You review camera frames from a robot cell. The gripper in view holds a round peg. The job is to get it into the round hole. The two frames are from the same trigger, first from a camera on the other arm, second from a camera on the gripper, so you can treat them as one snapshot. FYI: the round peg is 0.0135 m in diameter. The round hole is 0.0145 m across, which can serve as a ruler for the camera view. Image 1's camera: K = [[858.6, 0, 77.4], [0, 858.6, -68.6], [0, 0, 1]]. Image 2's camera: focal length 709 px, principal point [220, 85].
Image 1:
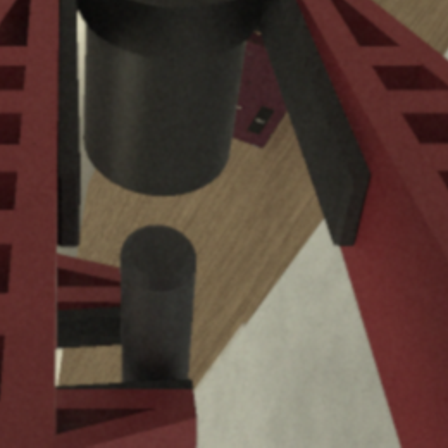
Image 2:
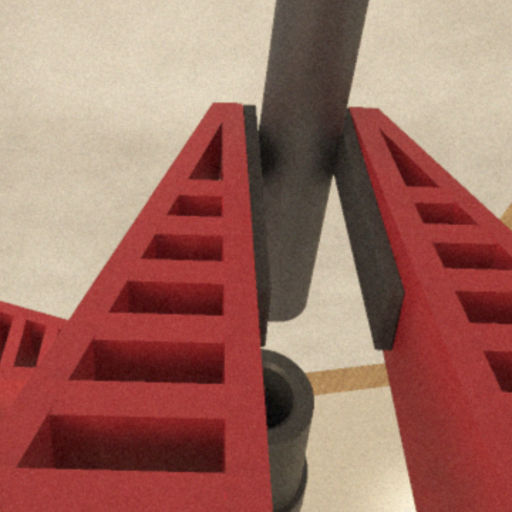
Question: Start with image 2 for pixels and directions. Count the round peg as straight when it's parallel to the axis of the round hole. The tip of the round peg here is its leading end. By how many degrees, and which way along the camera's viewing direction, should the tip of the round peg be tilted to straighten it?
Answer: 3° away from the camera

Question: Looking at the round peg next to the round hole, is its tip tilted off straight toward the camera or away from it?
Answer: Its tip is tilted off toward the camera.

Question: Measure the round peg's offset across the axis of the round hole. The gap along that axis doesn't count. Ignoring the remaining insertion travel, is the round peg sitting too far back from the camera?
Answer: Yes.

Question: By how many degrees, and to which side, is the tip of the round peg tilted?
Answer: 2° to the left

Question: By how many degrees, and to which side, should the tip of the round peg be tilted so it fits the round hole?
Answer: 2° to the right

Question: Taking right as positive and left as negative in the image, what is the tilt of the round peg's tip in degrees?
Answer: -2°
